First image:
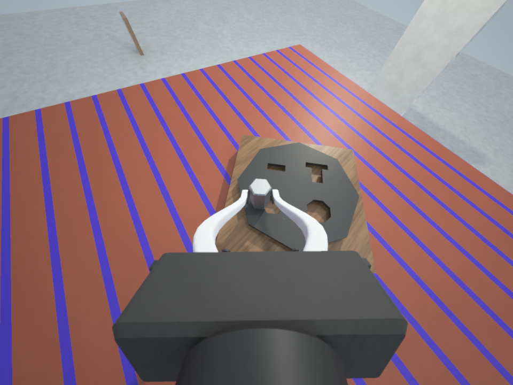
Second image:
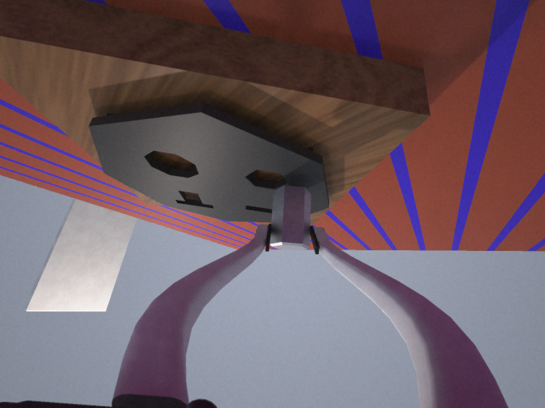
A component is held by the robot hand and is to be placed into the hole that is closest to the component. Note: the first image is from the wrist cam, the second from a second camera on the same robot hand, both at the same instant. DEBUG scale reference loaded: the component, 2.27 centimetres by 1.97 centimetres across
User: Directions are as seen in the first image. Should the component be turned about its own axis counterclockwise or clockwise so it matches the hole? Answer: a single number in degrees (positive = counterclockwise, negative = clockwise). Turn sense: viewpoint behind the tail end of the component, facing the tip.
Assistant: -3
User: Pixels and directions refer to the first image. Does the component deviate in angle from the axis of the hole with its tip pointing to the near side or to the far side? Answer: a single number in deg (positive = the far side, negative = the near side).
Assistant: -1
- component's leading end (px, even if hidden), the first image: (259, 201)
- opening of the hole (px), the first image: (272, 204)
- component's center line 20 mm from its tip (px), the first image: (260, 193)
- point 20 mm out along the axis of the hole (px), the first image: (275, 197)
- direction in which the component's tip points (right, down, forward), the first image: [-0.02, 0.49, 0.87]
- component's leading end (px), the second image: (292, 190)
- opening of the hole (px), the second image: (266, 180)
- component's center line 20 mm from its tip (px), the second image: (290, 222)
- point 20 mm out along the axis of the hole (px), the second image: (262, 211)
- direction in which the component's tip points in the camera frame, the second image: [0.07, -0.94, 0.32]
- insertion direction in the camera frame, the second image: [0.12, -0.93, 0.35]
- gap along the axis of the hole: 4.2 mm
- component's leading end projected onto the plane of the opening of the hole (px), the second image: (293, 184)
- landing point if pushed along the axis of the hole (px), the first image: (259, 202)
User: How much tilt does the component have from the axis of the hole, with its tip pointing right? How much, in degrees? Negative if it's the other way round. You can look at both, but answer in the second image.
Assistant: -3
